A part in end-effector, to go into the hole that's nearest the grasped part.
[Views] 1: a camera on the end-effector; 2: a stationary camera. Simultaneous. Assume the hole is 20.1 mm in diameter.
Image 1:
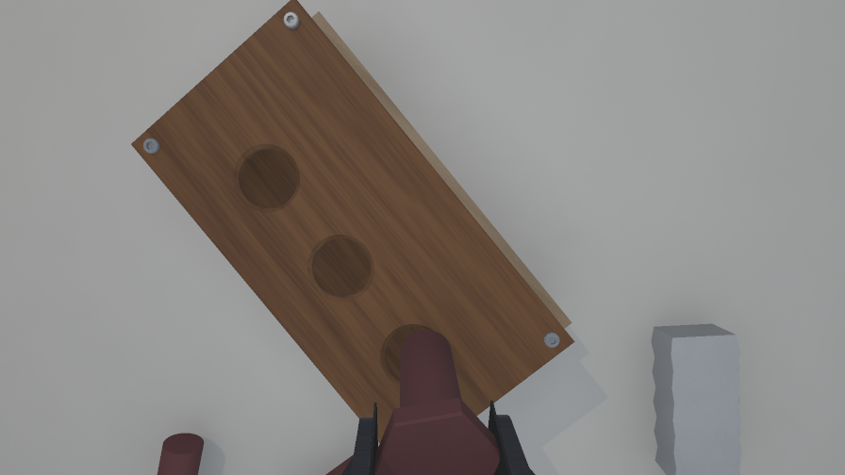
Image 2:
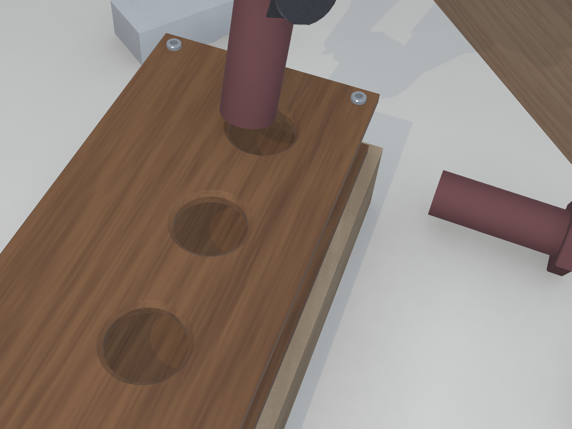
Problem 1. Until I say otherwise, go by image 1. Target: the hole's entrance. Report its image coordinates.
(413, 357)
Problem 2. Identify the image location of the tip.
(425, 353)
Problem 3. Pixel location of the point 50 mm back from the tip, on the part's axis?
(436, 464)
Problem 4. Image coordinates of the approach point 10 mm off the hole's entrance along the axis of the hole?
(411, 368)
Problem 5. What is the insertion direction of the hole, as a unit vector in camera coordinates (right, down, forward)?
[0.05, -0.07, 1.00]
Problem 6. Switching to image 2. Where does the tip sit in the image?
(247, 112)
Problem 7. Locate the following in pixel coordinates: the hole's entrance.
(262, 127)
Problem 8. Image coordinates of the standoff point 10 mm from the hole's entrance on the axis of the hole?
(263, 102)
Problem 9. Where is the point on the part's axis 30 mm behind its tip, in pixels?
(262, 19)
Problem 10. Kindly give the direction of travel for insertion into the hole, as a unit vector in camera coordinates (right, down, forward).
[-0.06, 0.63, 0.78]
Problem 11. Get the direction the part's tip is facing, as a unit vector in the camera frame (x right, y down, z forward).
[-0.17, 0.75, 0.65]
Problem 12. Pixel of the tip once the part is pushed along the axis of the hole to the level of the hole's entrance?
(247, 121)
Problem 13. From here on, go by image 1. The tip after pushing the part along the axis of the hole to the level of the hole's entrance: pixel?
(426, 349)
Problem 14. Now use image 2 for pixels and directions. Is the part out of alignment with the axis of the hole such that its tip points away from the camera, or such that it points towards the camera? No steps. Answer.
Towards
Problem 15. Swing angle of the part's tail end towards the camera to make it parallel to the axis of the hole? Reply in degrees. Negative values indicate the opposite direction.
+10
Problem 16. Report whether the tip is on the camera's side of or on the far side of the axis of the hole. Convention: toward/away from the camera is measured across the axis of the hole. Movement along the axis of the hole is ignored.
Far side
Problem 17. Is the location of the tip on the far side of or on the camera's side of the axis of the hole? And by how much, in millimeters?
Far side, 2.1 mm
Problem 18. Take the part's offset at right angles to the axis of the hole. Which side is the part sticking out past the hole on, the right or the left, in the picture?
left
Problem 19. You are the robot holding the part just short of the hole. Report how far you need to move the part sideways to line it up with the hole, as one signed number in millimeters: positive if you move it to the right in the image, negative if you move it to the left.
+4.5 mm
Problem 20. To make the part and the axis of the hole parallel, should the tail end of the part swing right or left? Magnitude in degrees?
Left, 6°
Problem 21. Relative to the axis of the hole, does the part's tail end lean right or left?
Right
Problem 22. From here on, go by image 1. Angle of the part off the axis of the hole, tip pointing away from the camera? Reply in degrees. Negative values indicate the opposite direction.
-9
